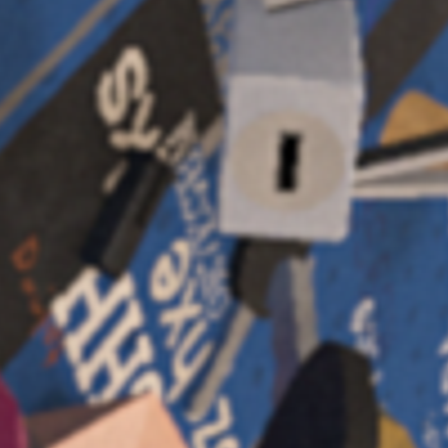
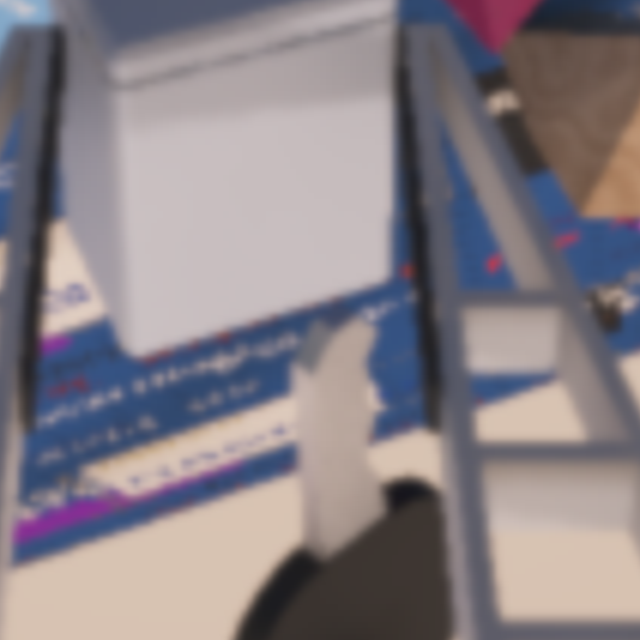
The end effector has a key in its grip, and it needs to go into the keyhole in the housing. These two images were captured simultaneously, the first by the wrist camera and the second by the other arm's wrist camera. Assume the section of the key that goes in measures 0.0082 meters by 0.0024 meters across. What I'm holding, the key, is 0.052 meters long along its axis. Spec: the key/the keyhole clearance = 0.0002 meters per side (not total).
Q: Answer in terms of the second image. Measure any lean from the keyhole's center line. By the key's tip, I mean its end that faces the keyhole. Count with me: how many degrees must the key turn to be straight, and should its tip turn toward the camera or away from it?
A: 2 degrees, toward the camera.

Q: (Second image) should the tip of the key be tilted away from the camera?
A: no

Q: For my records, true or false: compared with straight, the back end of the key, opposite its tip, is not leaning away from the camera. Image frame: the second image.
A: True

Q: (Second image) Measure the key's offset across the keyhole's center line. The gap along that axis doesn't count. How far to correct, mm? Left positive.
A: 9.0 mm

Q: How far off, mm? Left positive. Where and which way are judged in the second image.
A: -9.0 mm

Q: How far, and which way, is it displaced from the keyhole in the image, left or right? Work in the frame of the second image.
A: 9.0 mm right

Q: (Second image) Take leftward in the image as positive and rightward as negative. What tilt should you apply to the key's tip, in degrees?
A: -2°

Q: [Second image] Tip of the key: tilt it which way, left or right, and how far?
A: 2° to the right

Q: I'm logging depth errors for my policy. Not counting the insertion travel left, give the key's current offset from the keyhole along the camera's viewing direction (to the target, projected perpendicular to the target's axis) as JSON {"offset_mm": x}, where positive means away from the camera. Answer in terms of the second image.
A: {"offset_mm": 3.3}

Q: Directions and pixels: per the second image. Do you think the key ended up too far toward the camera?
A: No
